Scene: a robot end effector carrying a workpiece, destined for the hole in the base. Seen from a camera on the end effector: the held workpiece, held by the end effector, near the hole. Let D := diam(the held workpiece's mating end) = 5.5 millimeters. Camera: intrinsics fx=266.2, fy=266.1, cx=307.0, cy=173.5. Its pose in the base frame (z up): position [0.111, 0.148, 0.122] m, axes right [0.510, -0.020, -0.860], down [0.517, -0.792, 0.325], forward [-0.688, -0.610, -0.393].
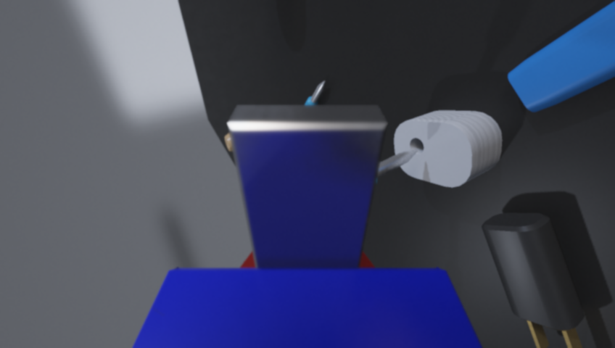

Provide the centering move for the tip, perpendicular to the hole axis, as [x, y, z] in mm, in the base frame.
[-4.6, -1.8, 0.0]

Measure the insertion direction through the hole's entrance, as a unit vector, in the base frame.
[0.00, 0.00, -1.00]

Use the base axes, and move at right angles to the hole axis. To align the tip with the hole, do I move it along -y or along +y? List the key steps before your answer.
Move down in the image ≈ -2.0 mm, along [0.72, -0.70, 0.00]
Move farther from the camera ≈ 4.5 mm, along [-0.70, -0.72, 0.00]
y: -2.0 × -0.7 + 4.5 × -0.72 = -1.8 mm
So: -y

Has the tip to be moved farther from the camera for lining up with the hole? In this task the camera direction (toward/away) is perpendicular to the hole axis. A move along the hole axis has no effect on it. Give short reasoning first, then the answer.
Tip at [417, 150], hole at [416, 146]
Gap along the axis ≈ 5.4 mm
Pushed straight in, it lands at [425, 147]
Its miss has a component of 7.4 px closer to the camera
Scale that way ≈ 1.65 px/mm
Offset = 7.4 / 1.65 = 4.5 mm
So: Yes
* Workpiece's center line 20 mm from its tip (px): [384, 167]
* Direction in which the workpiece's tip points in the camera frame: [0.85, -0.40, 0.34]
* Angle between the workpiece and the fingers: 59°
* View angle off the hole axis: 44°
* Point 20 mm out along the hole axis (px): [386, 158]
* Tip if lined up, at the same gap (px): [408, 149]
